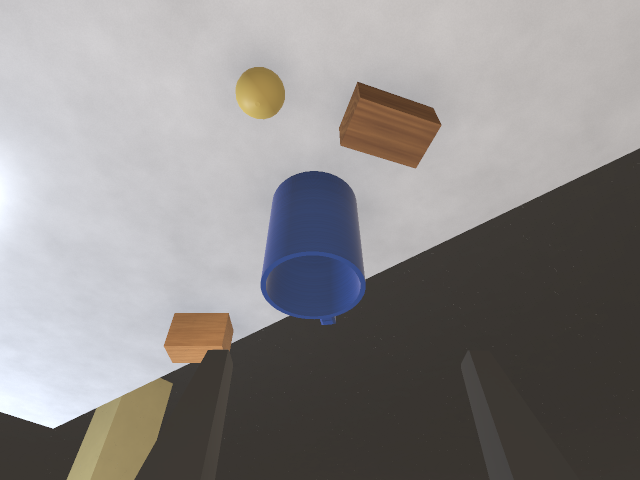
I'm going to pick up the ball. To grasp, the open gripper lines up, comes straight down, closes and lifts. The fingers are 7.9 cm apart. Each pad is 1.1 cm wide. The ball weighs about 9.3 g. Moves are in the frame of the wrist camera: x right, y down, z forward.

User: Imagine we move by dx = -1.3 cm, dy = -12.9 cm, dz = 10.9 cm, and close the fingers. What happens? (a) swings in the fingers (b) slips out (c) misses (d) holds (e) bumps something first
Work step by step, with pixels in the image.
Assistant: Open fingertips: (249, 94) and (377, 95)
Their height above the table: 2.1 cm
Way in: a finger hits the ball at (248, 104).
Answer: e
